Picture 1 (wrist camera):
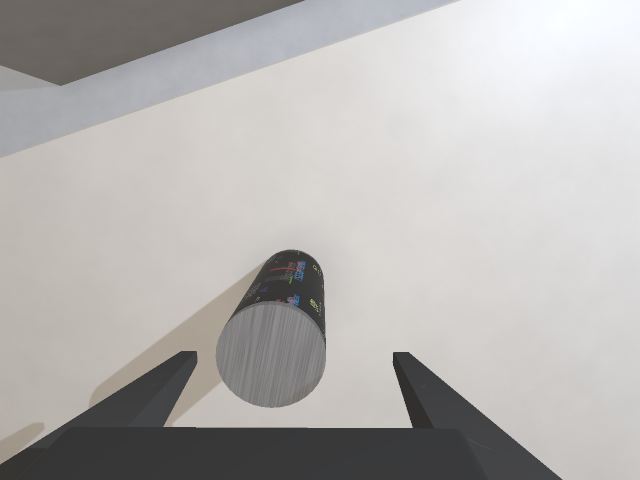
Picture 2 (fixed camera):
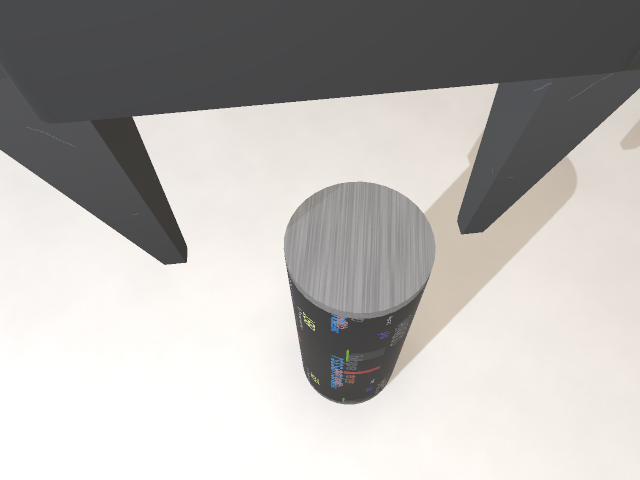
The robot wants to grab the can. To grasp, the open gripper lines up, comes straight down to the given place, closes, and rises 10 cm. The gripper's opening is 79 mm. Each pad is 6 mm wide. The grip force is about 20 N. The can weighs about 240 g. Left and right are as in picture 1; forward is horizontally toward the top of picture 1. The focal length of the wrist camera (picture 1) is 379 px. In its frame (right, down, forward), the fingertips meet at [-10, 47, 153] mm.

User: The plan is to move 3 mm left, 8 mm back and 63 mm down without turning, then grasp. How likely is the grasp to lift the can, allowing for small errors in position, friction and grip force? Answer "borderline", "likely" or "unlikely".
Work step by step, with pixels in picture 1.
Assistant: Open fingertips: [228, 317] and [366, 317]
Their height above the table: 98 mm
Way in: clear.
The fingers overlap it by 36 mm from their tips.
Width at the pads: 55 mm
Once gripped, the pads press on it about 5° from head-on.
Weight: about 240 g
Center of mass: [284, 308], 6 mm horizontally from the middle of where it's gripped
The pads can hold that.
Answer: likely

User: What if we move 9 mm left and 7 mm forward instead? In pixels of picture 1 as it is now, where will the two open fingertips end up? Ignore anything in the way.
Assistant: [174, 341] and [371, 342]
